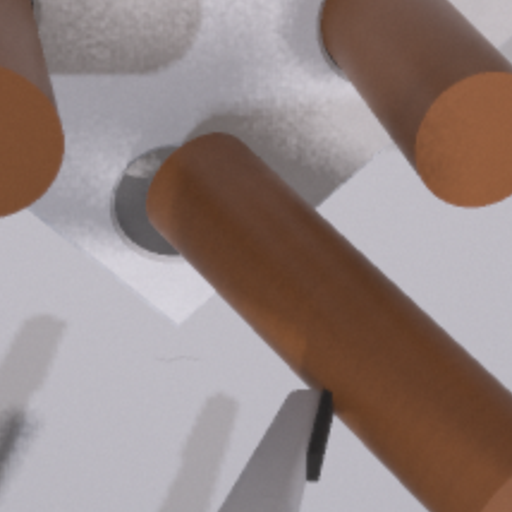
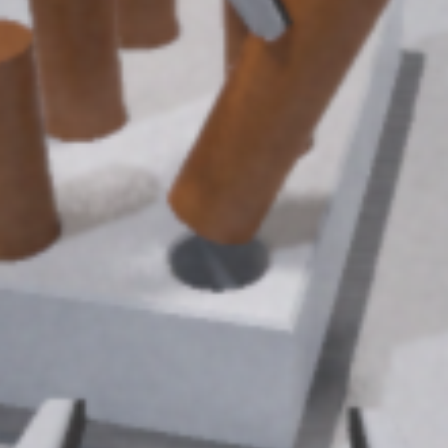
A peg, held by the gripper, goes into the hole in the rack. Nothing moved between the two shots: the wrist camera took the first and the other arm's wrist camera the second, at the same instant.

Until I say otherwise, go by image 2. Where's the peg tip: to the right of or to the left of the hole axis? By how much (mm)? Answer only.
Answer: left, 1.3 mm
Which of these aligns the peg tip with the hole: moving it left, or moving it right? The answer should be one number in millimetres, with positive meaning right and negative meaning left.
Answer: 1.3
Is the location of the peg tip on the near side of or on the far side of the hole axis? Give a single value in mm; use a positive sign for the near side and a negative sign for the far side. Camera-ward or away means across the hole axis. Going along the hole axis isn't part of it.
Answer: -7.0
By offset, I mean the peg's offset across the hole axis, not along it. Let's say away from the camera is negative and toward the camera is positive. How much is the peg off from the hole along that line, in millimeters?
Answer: -7.0 mm
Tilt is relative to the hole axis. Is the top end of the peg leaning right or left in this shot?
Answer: Right.
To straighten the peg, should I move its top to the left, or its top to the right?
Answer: Top to the left
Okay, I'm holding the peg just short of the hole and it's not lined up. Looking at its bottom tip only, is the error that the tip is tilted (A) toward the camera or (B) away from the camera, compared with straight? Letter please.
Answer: A
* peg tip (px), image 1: (199, 185)
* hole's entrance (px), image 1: (178, 205)
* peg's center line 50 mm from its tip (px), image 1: (391, 374)
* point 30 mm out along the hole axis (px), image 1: (212, 296)
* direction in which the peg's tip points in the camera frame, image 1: [-0.66, -0.62, 0.42]
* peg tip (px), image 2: (211, 213)
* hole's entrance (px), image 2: (220, 256)
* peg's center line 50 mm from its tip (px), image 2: (321, 12)
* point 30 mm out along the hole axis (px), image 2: (215, 134)
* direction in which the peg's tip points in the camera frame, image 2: [-0.42, 0.68, 0.60]
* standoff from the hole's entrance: 6.1 mm
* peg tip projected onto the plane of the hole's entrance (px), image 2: (212, 236)
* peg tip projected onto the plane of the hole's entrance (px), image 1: (192, 169)
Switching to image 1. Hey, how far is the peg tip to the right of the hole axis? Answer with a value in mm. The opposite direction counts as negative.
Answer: 4.5
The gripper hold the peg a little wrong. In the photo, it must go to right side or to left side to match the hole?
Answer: Left side
